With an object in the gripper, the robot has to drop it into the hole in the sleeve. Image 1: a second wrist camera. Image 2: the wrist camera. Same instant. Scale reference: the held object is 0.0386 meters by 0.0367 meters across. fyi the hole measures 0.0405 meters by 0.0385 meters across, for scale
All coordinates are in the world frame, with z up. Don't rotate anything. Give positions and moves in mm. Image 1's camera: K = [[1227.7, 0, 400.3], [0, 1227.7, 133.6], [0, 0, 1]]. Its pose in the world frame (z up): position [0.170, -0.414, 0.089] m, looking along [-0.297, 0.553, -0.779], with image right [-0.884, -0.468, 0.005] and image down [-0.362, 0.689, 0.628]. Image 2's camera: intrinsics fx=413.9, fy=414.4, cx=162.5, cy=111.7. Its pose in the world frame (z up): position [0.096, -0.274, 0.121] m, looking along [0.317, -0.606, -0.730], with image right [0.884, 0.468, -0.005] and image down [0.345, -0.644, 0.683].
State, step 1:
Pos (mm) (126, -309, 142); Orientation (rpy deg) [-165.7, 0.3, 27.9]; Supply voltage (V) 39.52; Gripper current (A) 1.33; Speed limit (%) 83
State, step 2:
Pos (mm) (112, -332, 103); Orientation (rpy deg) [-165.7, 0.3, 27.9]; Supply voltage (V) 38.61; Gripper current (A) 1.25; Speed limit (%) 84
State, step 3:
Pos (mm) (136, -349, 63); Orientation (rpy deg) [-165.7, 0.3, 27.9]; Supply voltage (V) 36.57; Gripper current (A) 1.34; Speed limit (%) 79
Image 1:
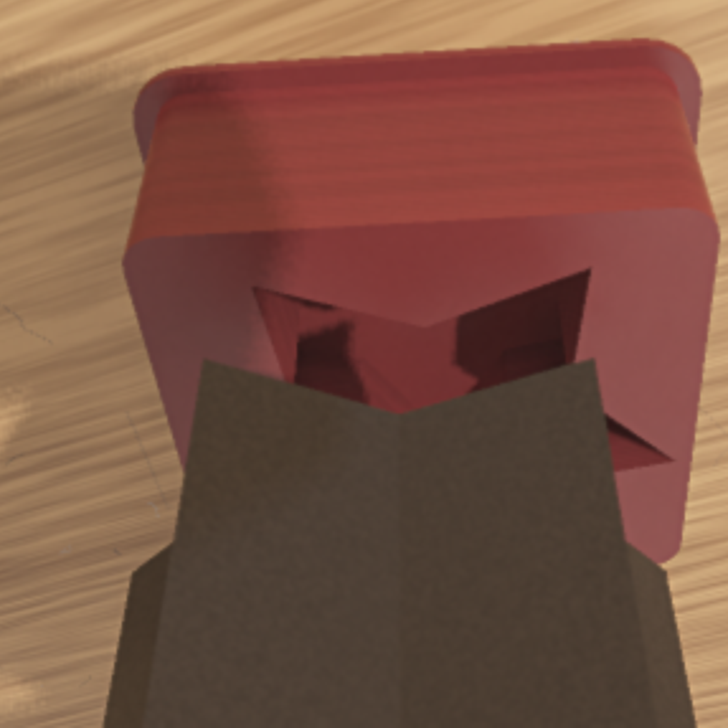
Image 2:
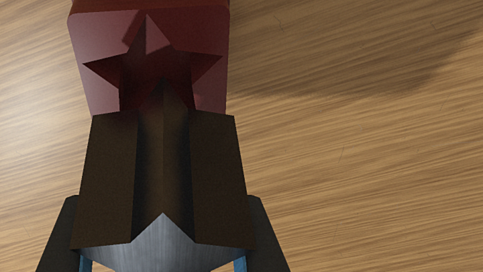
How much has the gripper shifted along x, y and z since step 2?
(24, -17, -40)

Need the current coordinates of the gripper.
(136, -349, 63)

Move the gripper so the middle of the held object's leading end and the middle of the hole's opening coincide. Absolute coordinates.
(130, -343, 49)
